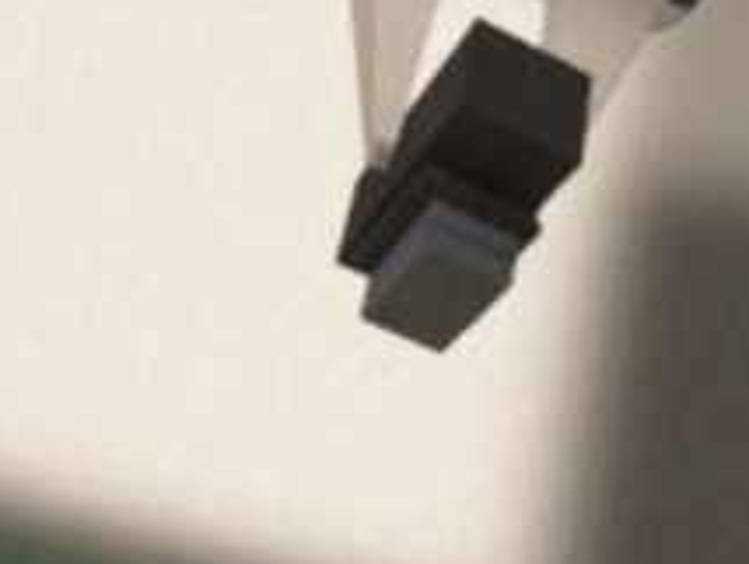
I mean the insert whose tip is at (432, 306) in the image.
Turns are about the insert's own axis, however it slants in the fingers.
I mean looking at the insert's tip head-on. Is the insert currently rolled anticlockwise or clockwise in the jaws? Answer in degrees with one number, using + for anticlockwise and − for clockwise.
-11
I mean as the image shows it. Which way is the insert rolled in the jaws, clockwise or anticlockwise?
Clockwise
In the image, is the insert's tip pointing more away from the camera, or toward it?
Toward
